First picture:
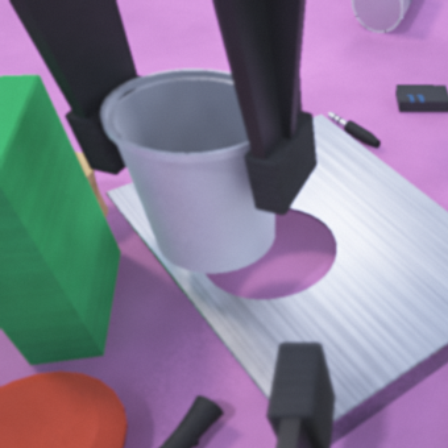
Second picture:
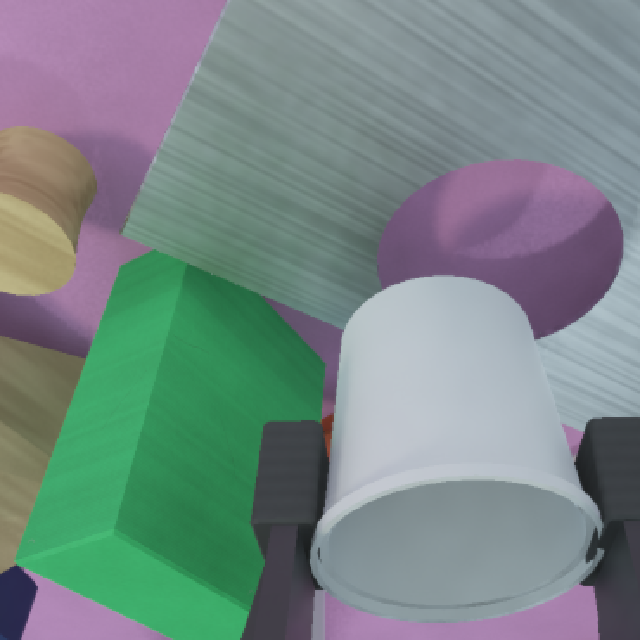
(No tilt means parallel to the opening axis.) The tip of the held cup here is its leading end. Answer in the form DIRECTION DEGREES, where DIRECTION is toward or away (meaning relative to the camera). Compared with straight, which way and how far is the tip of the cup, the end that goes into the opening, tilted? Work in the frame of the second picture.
away 2
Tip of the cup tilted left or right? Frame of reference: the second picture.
Left
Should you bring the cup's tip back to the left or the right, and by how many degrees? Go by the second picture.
The right, 3°
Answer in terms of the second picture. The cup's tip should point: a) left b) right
b
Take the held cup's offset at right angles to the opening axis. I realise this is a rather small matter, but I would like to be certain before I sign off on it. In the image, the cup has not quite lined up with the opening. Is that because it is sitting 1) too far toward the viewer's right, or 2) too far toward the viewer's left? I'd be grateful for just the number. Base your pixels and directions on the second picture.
2
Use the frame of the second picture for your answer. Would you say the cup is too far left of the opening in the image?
Yes
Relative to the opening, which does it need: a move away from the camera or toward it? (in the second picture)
toward
